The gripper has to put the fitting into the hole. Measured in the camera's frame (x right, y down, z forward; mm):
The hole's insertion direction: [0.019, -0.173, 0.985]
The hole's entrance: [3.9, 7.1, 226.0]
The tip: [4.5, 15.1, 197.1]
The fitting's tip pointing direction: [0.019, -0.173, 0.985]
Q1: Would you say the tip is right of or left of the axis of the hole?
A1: right
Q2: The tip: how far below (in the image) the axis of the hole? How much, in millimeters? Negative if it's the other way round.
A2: 3.0
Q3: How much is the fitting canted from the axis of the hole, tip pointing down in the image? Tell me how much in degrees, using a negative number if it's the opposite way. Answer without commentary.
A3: 0.0
